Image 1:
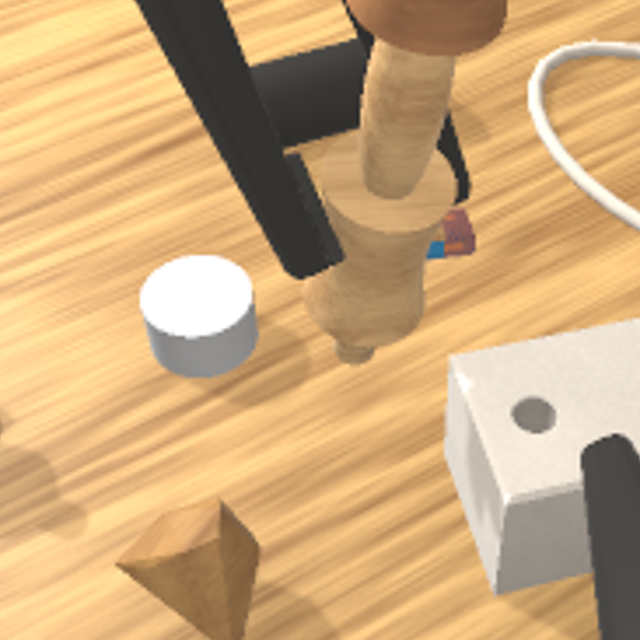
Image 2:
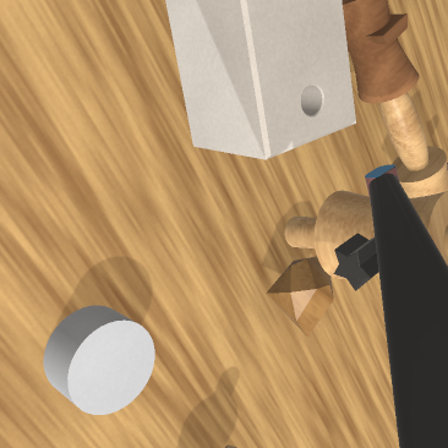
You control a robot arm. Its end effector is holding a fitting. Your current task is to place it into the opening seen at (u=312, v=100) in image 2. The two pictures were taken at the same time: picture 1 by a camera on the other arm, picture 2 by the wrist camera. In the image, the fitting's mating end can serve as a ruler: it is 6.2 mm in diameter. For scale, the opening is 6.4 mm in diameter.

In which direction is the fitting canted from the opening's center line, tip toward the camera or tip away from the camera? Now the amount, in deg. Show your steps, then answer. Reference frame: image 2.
If it were straight, the fitting would be seen about 45° from end-on
It's seen about 48° from end-on
Its rear end leans 48 - 45 = 3° away from the camera, so its tip points toward the camera
=> Toward, 3 deg

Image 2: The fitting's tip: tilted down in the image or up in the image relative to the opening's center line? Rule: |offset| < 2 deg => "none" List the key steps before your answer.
Tip at (294, 231)
30 mm back along its center line: (422, 238)
If it were straight, that would be at (413, 266)
The difference has a component of 27.9 px up in the image
At about 5.77 px/mm, that's 27.9 / 5.77 = 4.8 mm
Its rear end leans asin(4.8 / 30) = 9° that way, so its tip points down in the image
=> Down

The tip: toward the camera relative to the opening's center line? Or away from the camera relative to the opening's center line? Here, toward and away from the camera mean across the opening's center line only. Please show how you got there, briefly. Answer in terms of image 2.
Image 2: tip at (294, 231), opening at (312, 100)
Image 1: tip at (353, 348), opening at (535, 414)
Let g be the gap along the axis, d the offset away from image 2's camera, and s the offset downward in image 2
s ≈ 27.7 mm
In image 2 it looks -1.5 mm out along the axis: 0.71 g + 0.7 d - 0.1 s = -1.5
In image 1 it looks 5.6 mm out along the axis: 0.61 g - 0.79 d = 5.6
Solving: g = 5.0 mm, d = -3.2 mm
=> Toward

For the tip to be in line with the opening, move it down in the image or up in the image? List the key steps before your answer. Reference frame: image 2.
Tip at (294, 231), opening at (312, 100)
Gap along the axis ≈ 4.9 mm
Pushed straight in, it lands at (278, 227)
Its miss has a component of 130.7 px down in the image
Scale that way ≈ 4.73 px/mm
Offset = 130.7 / 4.73 = 27.6 mm
=> Up
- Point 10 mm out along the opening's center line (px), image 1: (541, 371)
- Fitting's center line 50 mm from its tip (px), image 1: (406, 94)
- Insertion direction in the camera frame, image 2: [-0.69, -0.12, 0.72]
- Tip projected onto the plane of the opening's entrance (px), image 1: (354, 370)

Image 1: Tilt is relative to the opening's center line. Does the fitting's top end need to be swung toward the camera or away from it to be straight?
The top end needs to be swung away from the camera.
